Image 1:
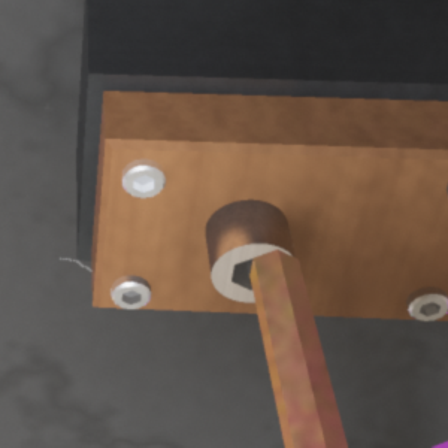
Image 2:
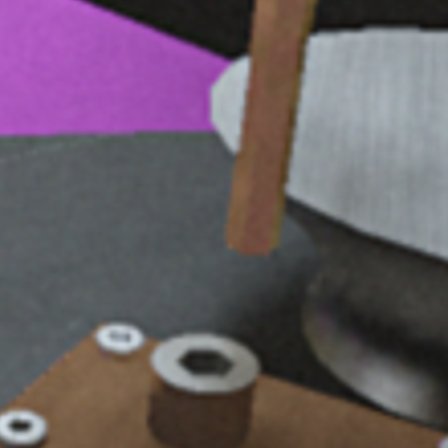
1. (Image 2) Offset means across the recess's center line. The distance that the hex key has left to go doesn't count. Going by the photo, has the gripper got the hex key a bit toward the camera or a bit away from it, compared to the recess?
A bit away from the camera, 11.2 mm.
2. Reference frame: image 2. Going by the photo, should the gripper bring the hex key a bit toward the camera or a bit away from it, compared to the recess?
A bit toward the camera, 11.2 mm.
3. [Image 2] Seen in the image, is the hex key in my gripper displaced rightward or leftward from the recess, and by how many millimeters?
Rightward, 3.5 mm
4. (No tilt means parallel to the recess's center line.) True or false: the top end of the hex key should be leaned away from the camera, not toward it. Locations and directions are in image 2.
False
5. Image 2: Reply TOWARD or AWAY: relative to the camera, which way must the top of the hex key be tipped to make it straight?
TOWARD
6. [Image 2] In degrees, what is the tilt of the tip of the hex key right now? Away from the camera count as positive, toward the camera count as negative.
-3°
